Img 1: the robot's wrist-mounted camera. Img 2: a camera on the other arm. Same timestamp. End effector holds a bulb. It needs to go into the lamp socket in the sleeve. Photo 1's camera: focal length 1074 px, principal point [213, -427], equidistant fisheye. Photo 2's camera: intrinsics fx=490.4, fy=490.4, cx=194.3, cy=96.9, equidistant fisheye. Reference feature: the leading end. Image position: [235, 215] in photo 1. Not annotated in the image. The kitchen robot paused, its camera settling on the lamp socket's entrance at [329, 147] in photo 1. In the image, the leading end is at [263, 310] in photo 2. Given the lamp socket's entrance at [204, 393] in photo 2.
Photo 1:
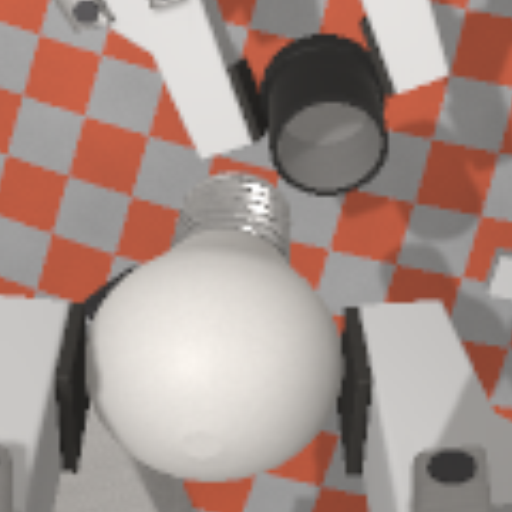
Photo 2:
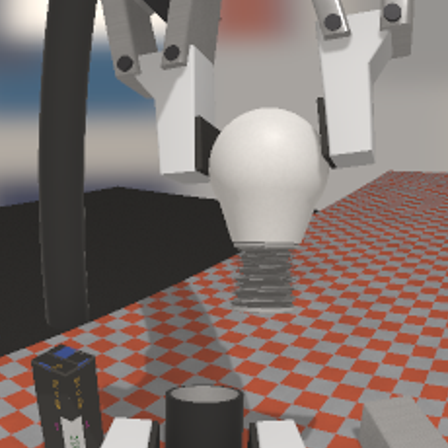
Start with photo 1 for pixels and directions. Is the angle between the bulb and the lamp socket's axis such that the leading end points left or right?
Right
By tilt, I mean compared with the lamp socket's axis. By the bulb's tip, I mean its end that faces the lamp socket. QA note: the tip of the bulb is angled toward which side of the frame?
Right
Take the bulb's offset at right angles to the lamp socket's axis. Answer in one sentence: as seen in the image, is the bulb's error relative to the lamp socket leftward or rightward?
Its error is leftward.
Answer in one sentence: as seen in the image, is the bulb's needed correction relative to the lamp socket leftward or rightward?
Its needed correction is rightward.
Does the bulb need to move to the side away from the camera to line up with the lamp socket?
Yes
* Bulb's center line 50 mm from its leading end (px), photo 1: [202, 437]
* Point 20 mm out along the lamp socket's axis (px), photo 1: [337, 207]
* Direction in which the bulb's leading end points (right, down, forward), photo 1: [0.09, 0.04, 1.00]
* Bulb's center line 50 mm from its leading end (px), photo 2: [269, 115]
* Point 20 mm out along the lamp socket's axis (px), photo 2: [206, 320]
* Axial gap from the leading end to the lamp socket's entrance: 23 mm
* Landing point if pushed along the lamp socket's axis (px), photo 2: [261, 399]
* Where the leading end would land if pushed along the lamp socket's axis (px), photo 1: [238, 144]
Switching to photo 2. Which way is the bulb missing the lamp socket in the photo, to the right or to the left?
It's missing it to the right.
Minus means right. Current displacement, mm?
-14 mm
